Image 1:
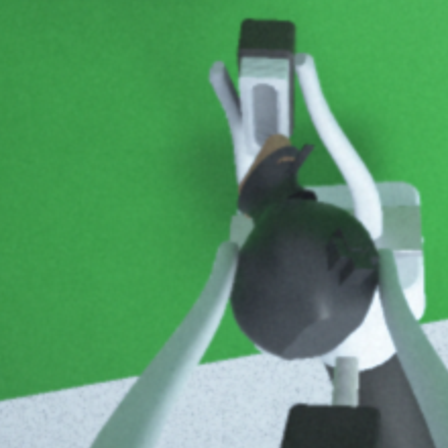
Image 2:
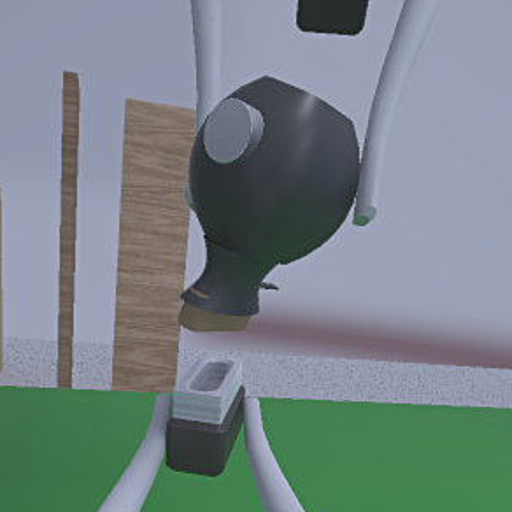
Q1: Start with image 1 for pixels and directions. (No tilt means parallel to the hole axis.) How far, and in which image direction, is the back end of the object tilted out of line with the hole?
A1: 19° to the right
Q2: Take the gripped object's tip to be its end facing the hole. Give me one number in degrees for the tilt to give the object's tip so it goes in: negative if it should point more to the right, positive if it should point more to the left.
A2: -19°
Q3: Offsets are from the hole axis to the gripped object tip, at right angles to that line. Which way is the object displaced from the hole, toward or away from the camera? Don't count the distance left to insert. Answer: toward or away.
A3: away
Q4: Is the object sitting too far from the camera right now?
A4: Yes
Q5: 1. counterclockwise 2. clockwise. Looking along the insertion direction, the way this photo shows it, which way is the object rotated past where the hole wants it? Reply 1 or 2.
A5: 2
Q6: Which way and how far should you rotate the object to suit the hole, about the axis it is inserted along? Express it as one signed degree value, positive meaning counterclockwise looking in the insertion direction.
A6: +28°
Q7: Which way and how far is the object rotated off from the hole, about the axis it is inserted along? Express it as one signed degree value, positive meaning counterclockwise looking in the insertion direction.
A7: -28°
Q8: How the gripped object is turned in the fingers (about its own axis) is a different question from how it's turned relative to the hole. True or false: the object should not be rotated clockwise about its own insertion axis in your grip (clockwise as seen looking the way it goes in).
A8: True
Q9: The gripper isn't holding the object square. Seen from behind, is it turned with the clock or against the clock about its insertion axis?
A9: It's turned with the clock.
